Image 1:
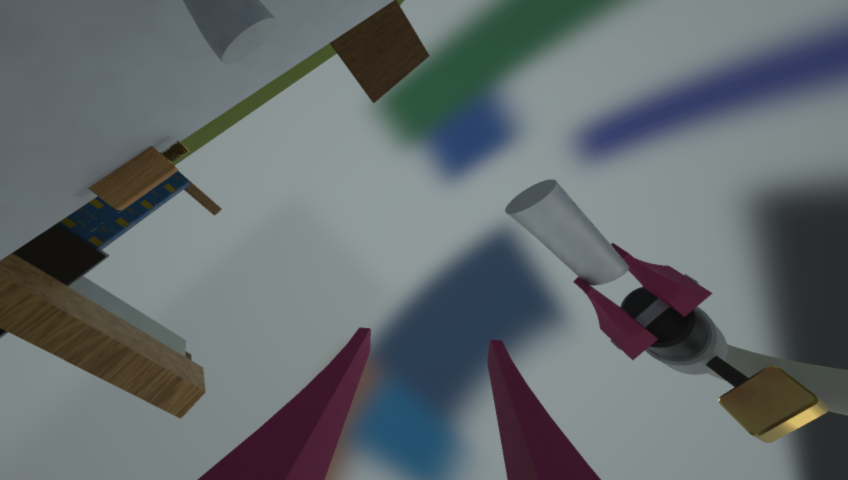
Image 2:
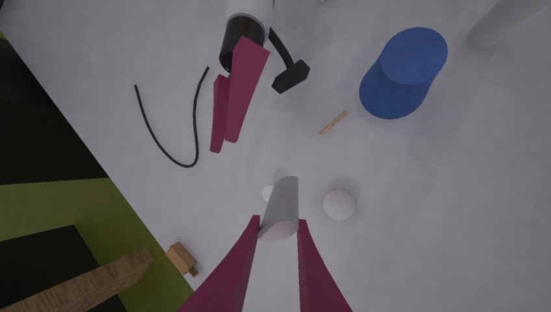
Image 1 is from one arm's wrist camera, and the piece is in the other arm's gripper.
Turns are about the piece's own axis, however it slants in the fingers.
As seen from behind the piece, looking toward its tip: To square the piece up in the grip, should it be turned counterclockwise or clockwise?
Clockwise

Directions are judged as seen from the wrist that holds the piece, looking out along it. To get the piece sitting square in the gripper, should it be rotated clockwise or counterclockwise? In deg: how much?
Clockwise, 25 degrees
